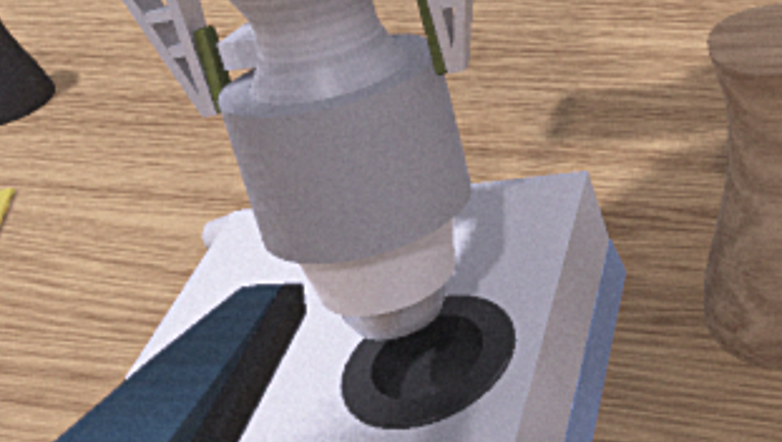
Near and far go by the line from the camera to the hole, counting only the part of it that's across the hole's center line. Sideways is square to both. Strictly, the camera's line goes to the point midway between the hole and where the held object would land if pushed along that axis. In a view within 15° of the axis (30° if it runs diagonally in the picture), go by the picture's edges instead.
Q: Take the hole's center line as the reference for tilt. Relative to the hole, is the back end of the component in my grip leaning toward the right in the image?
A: Yes
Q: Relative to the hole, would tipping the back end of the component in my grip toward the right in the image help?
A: No
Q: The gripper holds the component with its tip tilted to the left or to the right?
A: The tip is tilted to the left.
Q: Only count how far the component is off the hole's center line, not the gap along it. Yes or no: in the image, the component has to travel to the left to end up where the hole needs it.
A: No
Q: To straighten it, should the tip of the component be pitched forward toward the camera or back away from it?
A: The tip should be pitched back away from the camera.
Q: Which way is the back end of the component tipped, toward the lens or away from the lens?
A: Away from the lens
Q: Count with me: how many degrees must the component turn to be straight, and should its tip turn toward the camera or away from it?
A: 7.7 degrees, away from the camera.
